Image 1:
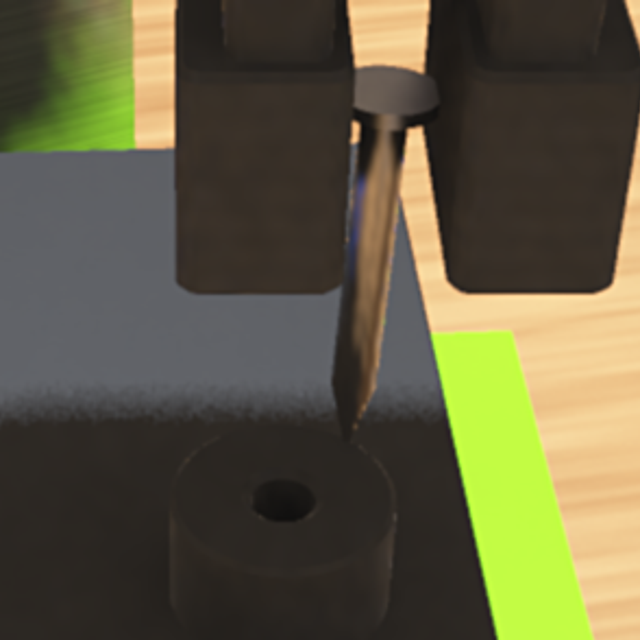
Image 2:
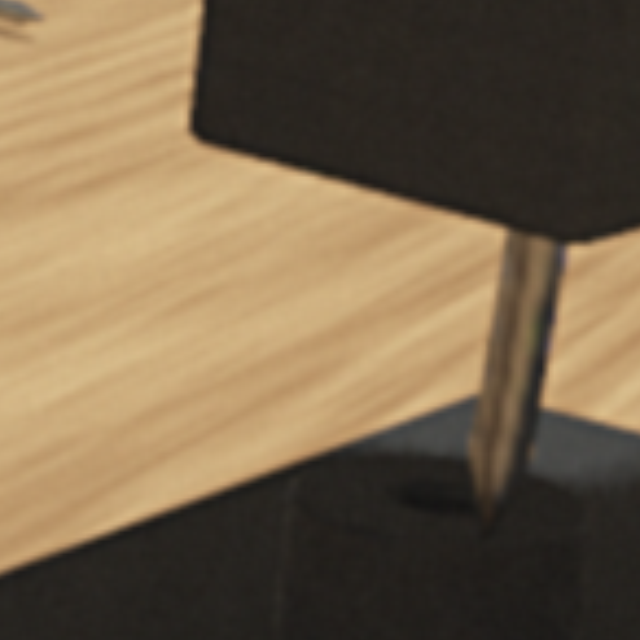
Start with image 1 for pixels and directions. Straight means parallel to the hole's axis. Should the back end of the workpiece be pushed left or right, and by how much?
Left, 2°
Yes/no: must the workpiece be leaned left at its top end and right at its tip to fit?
yes
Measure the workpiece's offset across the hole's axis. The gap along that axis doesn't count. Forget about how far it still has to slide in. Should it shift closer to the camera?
Yes
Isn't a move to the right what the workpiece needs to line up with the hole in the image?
No
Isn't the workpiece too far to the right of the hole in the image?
Yes
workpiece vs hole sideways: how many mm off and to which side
4.1 mm, right
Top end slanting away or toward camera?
away
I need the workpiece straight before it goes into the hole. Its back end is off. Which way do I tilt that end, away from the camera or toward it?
Toward the camera.
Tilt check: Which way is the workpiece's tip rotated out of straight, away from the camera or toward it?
The tip is rotated 5° toward the camera.
